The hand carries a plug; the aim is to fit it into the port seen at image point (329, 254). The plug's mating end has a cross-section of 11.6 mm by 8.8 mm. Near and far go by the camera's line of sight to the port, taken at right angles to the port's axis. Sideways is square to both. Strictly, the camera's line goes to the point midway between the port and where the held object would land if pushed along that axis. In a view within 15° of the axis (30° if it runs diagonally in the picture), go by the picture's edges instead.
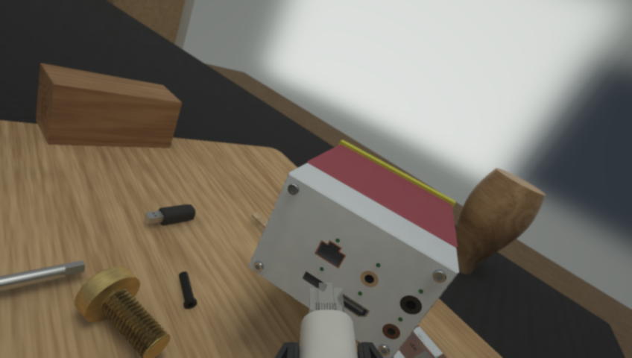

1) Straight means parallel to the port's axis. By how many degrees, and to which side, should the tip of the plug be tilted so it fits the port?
20° to the right
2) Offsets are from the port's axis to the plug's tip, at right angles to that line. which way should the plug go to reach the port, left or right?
left
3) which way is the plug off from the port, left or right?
right
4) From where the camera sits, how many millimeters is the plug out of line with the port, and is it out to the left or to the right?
7.1 mm, to the right
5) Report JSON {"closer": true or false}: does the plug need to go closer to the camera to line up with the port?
{"closer": false}
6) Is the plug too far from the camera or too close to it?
Too close to the camera, by 4.9 mm.
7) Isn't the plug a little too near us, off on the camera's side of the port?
Yes
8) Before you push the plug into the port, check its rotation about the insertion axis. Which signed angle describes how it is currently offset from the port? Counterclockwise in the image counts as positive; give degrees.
+24°
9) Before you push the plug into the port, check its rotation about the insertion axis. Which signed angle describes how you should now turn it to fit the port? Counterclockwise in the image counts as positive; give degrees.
-24°
